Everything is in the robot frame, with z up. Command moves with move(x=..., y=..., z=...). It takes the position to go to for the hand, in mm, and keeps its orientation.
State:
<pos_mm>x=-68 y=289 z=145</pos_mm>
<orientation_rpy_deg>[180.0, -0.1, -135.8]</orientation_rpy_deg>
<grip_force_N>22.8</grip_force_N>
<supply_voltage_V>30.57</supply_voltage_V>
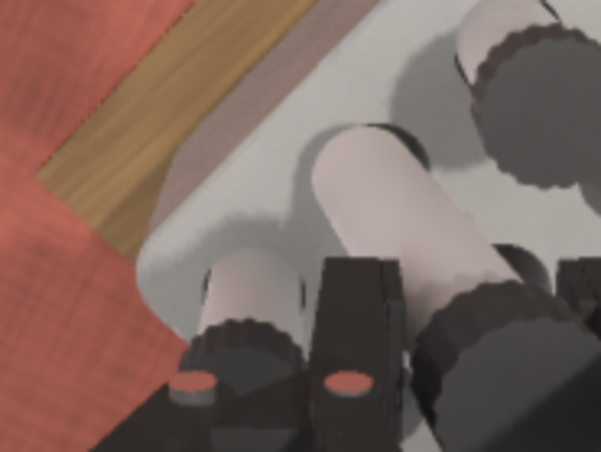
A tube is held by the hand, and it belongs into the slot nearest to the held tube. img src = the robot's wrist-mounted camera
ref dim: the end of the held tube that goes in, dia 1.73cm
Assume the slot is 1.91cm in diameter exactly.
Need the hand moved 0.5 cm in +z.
move(x=-68, y=289, z=150)
